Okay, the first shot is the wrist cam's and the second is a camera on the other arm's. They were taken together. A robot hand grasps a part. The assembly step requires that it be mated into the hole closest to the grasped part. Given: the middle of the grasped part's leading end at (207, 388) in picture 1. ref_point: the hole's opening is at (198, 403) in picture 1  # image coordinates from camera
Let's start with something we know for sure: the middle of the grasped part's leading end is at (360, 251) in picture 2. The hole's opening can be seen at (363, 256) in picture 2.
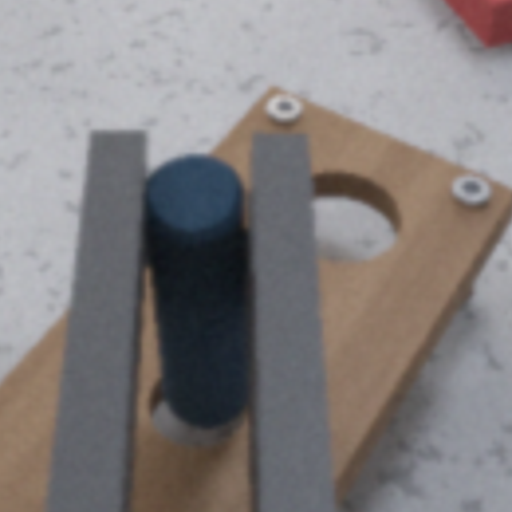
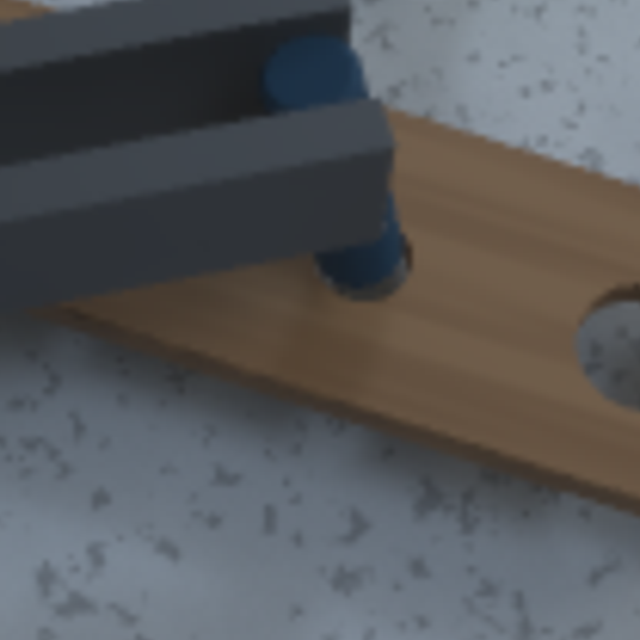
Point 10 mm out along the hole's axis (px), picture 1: (200, 347)
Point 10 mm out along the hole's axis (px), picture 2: (368, 219)
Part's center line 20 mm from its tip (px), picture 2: (336, 170)
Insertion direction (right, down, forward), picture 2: [0.03, 0.44, 0.90]
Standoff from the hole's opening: 4 mm
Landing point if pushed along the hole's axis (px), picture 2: (358, 265)
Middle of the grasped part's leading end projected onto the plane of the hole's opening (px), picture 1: (207, 410)
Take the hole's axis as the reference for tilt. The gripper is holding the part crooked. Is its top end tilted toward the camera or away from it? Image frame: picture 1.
toward
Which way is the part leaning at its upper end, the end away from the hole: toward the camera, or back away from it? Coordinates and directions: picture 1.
Toward the camera
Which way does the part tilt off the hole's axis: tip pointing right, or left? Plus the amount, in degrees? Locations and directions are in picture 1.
3 degrees right
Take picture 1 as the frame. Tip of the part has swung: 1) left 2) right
2
